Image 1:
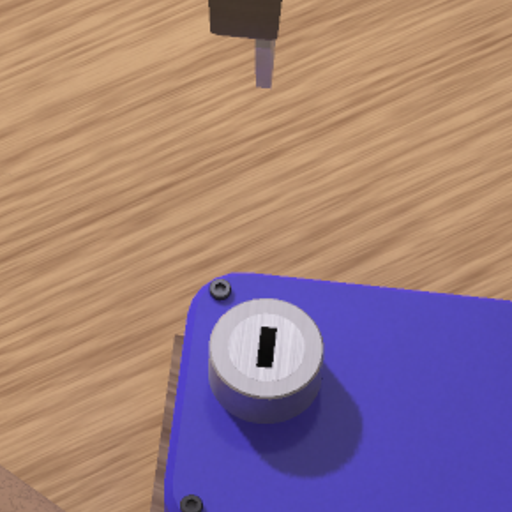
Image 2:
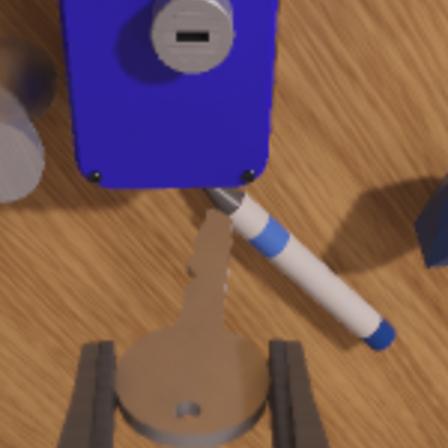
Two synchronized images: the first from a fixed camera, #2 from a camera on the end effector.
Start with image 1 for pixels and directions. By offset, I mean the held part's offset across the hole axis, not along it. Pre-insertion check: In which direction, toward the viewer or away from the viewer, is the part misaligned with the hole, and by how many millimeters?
Away from the viewer, 3.7 mm

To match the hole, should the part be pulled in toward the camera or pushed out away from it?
Pulled in

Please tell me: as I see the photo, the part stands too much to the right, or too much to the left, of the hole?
Too much to the left

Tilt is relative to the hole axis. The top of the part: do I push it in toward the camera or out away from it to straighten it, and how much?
Out away from the camera, 5.4 degrees

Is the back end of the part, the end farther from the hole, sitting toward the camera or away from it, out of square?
Toward the camera
